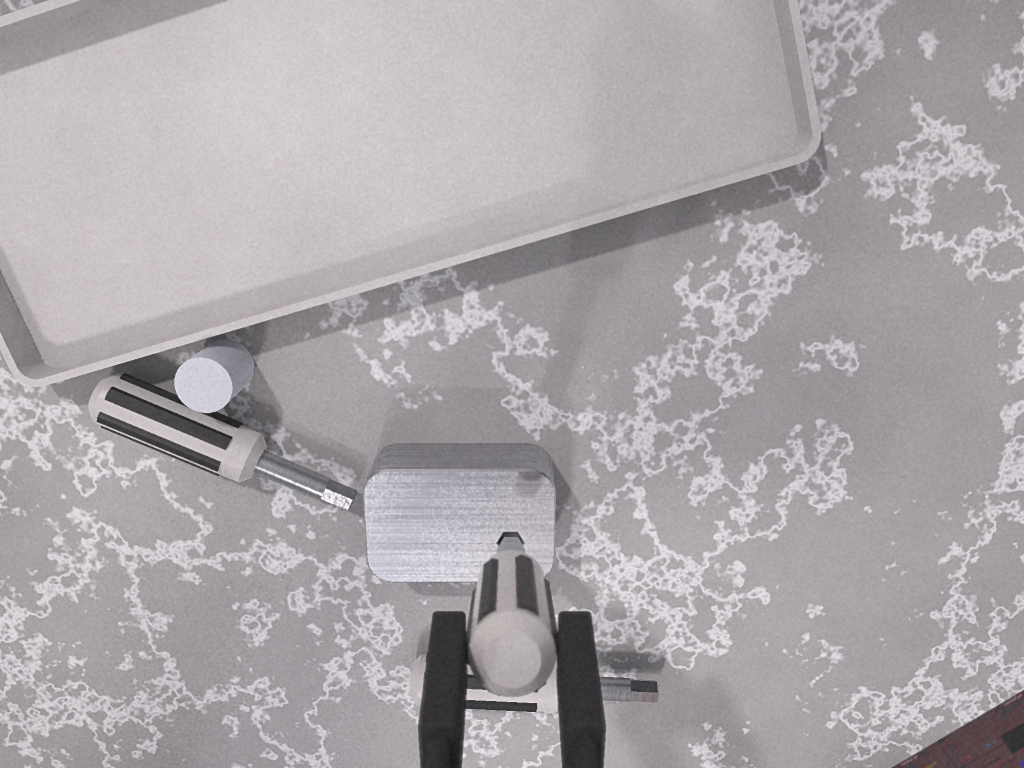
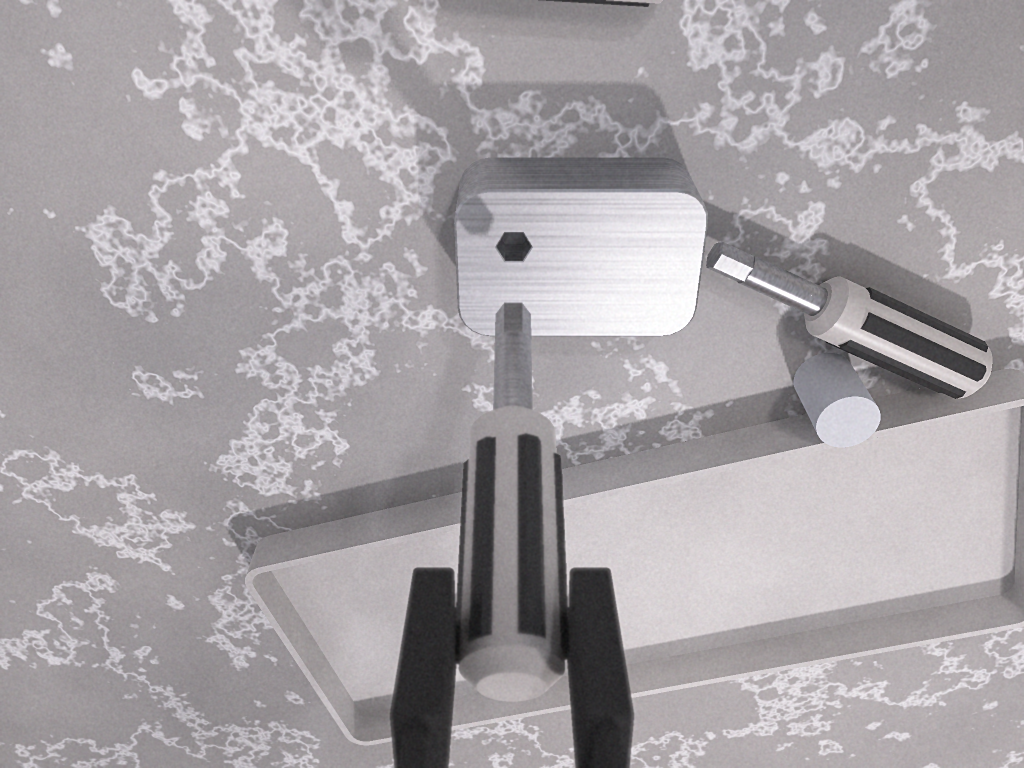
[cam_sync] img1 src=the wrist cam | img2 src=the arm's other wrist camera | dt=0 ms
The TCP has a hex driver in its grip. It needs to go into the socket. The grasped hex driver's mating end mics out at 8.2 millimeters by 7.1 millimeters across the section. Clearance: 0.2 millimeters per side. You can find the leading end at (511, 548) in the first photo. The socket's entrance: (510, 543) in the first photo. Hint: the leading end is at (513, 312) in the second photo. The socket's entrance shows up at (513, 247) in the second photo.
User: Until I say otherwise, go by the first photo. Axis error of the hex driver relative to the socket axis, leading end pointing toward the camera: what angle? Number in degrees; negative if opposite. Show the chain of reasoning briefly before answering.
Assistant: If it were straight, the hex driver would be seen about 28° from end-on
It's seen about 14° from end-on
Its rear end leans 28 - 14 = 14° toward the camera, so its leading end points away from the camera
=> -14
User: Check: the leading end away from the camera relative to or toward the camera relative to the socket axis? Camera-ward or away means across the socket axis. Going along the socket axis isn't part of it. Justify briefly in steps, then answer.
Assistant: The first photo: leading end at (511, 548), socket at (510, 543)
The second photo: leading end at (513, 312), socket at (513, 247)
Let g be the gap along the axis, d the offset away from the first photo's camera, and s the offset to the right in the first photo
s ≈ 0.2 mm
In the first photo it looks 1.6 mm out along the axis: 0.46 g + 0.89 d = 1.6
In the second photo it looks 14.8 mm out along the axis: 0.41 g - 0.91 d - 0.01 s = 14.8
Solving: g = 18.7 mm, d = -7.9 mm
=> toward
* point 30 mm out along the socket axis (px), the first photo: (510, 592)
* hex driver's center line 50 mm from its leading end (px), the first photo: (511, 600)
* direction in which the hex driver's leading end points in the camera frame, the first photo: [0.00, -0.05, 1.00]
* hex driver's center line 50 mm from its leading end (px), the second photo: (512, 491)
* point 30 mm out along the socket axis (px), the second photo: (514, 306)
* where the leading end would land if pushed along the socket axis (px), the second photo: (513, 276)
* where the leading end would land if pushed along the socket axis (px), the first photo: (511, 520)
